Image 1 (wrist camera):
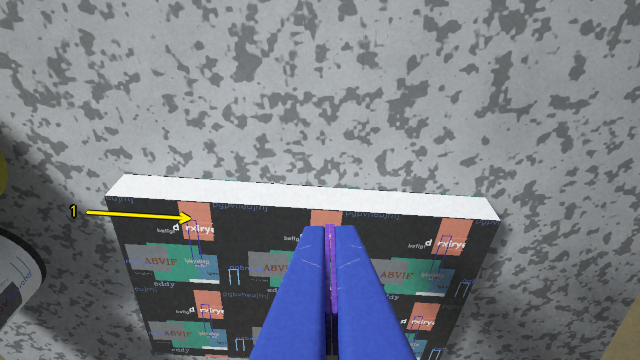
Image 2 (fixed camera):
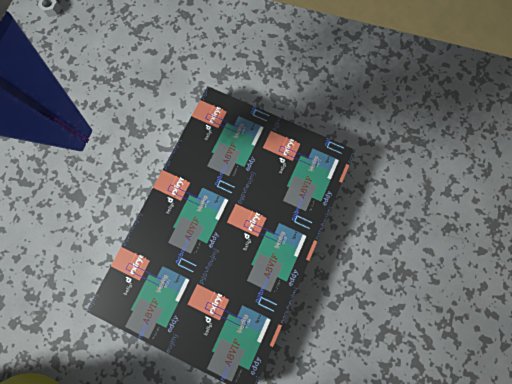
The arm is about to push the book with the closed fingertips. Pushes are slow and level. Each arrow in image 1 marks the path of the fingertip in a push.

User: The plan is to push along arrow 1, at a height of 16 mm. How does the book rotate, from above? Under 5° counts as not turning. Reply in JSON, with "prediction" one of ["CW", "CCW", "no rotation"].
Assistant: {"prediction": "CW"}

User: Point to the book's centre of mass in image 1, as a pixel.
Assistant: (301, 283)
